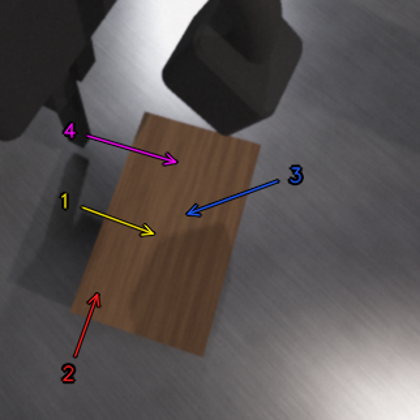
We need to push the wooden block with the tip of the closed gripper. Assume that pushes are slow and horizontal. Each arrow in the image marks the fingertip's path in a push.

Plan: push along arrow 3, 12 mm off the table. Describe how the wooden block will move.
It slides, and turns counterclockwise by about 20° (seen from above).
